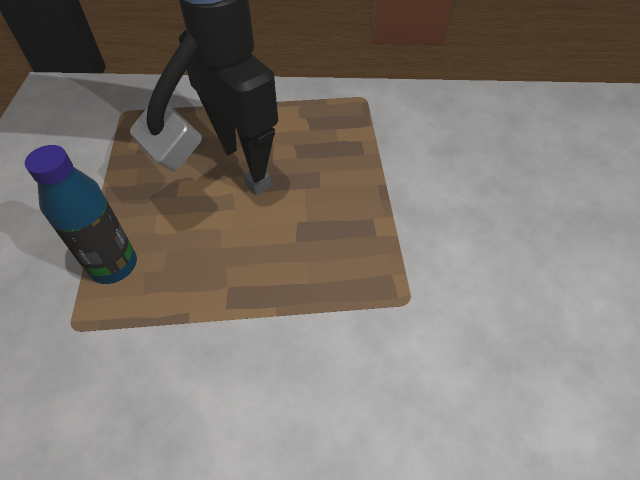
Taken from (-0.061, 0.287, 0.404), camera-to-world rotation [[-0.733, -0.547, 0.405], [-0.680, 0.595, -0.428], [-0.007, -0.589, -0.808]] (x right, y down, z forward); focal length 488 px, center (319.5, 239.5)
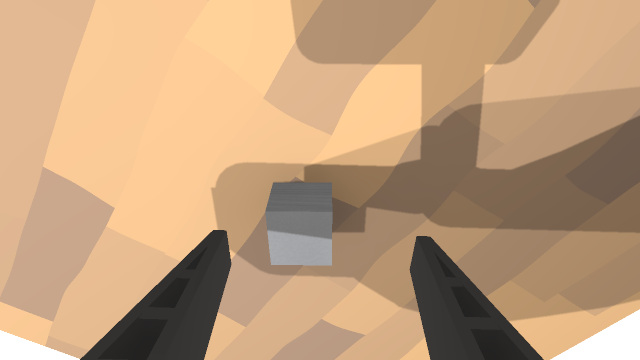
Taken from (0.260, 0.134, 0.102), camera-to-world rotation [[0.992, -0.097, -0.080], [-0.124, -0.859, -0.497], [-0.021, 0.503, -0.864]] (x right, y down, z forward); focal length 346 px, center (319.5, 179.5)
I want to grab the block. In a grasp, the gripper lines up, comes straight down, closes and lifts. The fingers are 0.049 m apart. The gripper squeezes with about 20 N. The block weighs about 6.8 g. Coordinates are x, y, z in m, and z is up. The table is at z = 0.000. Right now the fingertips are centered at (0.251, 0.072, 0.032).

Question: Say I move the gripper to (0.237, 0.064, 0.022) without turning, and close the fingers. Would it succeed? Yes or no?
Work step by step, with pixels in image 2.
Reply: Open fingertips: (200, 250) and (360, 255)
Their height above the table: 0.022 m
Way in: clear.
Between the pads: nothing. They close 0.005 m short of it.
Answer: No
